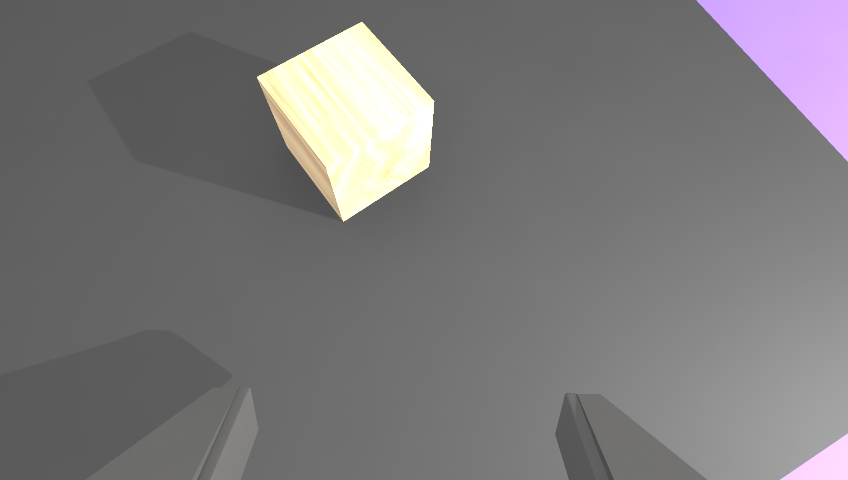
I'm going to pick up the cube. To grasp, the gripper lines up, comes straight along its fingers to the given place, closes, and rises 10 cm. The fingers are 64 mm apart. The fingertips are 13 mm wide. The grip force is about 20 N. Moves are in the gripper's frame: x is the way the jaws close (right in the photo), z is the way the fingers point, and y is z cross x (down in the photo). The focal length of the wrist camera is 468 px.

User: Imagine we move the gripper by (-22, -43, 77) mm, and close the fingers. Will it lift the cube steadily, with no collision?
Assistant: No

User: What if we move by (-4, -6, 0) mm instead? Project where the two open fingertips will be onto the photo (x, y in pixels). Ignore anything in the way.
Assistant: (229, 387) and (542, 393)
